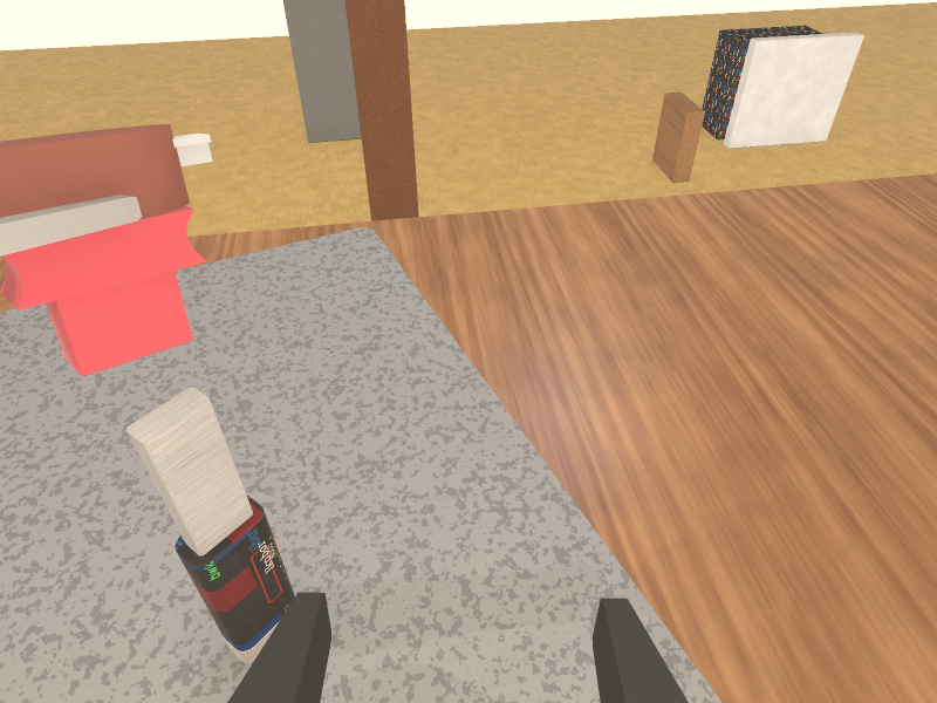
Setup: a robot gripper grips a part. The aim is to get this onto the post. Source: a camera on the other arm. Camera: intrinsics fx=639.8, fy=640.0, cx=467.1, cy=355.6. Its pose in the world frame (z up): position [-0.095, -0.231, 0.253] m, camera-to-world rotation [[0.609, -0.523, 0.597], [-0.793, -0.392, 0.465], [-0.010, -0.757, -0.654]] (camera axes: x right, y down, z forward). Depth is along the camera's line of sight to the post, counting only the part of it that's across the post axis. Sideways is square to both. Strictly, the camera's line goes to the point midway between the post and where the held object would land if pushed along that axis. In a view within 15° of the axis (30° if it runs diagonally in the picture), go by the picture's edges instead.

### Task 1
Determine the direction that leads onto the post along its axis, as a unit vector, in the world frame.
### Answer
[0.00, 0.00, -1.00]
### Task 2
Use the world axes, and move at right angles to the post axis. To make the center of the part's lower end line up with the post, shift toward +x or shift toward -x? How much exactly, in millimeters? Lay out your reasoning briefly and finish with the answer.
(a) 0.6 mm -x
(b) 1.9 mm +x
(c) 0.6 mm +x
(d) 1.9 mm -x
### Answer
Move to the right ≈ 1.8 mm, along [0.95, -0.31, 0.00]
Move away from the viewer ≈ 0.6 mm, along [0.31, 0.95, 0.00]
x: 1.8 × 0.95 + 0.6 × 0.31 = 1.9 mm
Final answer: b
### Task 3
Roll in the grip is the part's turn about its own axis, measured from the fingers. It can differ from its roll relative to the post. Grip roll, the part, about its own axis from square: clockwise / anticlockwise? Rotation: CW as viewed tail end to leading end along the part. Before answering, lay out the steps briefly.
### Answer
Across its leading end, its midline runs from (73, 368) to (183, 333)
Square in the fingers, that would run from (76, 370) to (180, 331)
So it's rolled about 9° clockwise
Final answer: clockwise
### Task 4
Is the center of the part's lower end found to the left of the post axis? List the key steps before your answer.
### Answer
Leading end at (131, 350), post at (168, 413)
Gap along the axis ≈ 24.8 mm
Pushed straight on, it lands at (162, 417)
Its miss has a component of 7.3 px to the left
Scale that way ≈ 3.96 px/mm
Offset = 7.3 / 3.96 = 1.8 mm
Final answer: yes
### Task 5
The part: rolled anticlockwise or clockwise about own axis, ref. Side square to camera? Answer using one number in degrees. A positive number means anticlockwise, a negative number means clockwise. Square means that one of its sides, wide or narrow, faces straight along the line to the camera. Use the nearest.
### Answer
12
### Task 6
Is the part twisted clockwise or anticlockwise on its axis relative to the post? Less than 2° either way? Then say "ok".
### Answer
clockwise
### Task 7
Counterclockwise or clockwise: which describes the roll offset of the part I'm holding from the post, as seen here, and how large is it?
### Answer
Clockwise, 9°.
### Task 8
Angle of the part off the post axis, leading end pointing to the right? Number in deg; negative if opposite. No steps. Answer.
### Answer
-6
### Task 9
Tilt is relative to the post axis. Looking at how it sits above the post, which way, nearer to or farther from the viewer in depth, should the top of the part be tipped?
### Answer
Toward the viewer
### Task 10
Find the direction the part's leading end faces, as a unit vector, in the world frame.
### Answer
[-0.18, -0.20, -0.96]
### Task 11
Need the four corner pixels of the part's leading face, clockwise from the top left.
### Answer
(65, 359), (173, 326), (194, 340), (81, 377)
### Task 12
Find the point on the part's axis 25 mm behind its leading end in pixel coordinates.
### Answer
(100, 254)
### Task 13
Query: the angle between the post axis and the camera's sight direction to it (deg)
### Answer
50°
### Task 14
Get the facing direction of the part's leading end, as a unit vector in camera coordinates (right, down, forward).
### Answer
[0.06, 0.90, 0.43]
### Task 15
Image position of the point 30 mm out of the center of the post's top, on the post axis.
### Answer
(131, 329)
